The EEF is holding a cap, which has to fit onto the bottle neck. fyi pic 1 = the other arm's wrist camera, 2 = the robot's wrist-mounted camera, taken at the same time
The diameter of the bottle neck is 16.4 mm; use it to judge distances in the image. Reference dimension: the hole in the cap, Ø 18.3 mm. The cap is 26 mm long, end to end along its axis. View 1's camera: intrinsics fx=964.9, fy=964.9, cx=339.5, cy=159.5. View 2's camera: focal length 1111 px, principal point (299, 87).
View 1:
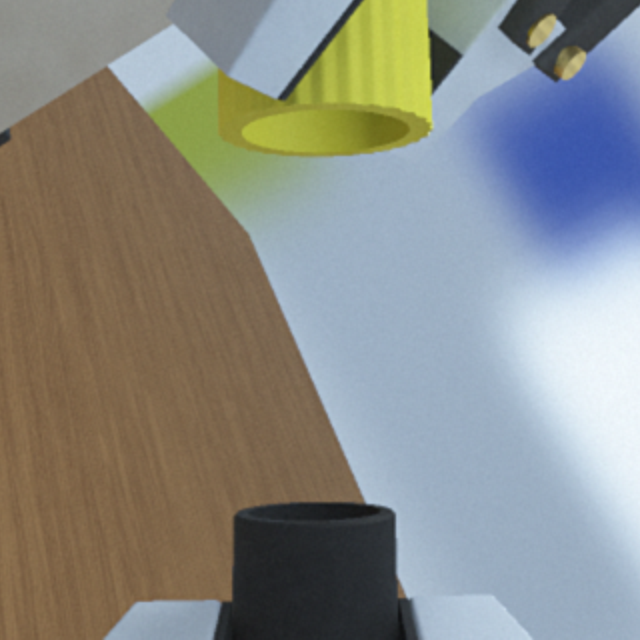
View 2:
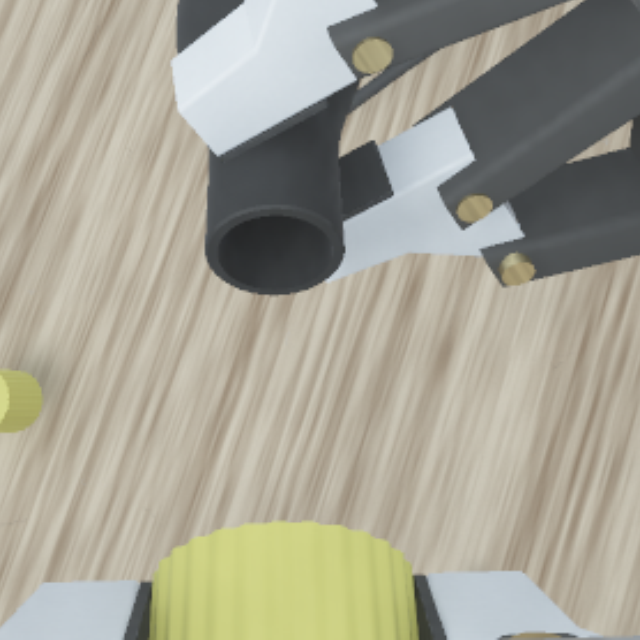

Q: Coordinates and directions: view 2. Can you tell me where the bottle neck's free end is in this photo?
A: (275, 253)
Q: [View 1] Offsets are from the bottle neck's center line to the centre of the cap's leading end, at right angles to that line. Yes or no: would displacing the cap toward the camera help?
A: No
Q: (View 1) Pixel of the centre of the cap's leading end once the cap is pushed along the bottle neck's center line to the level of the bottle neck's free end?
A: (329, 512)
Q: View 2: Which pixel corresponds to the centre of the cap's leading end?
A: (283, 581)
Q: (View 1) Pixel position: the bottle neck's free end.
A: (314, 511)
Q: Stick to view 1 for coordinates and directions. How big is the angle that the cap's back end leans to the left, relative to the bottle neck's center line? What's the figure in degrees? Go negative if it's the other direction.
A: 1
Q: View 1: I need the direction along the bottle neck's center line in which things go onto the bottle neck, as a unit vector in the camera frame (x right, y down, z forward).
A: [0.01, 0.98, -0.22]
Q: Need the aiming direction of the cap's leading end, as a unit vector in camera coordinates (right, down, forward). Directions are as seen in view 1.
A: [0.03, 0.97, -0.23]
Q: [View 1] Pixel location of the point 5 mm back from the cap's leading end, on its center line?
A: (324, 88)
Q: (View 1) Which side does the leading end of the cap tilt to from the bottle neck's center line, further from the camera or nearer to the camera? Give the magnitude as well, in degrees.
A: 0°
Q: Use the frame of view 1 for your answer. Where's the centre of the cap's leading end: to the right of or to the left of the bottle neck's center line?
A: right
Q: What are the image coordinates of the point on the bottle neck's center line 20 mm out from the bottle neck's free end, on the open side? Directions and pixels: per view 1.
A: (313, 311)
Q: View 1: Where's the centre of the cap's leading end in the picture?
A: (325, 132)
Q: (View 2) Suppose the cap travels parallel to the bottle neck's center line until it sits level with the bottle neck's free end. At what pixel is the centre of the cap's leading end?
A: (278, 243)
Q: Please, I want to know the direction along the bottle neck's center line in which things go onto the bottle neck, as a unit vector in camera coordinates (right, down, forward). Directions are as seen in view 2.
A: [-0.03, -0.67, 0.74]
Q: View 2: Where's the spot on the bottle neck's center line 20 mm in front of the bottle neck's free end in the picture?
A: (276, 405)
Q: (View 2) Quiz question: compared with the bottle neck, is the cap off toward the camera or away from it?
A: Toward it
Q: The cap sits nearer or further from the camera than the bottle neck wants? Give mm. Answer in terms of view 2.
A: Nearer, 1.9 mm.
